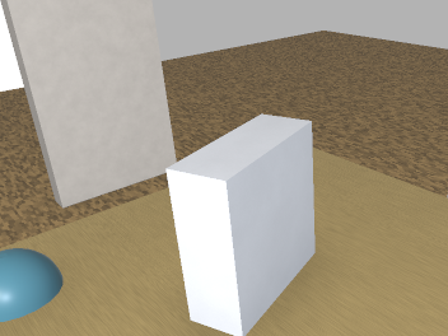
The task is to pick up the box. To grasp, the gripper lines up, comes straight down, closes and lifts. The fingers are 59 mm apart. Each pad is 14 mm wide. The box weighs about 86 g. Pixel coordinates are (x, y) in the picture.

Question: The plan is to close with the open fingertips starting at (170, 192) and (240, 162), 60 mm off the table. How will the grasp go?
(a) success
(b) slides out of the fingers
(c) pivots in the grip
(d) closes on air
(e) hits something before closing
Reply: d
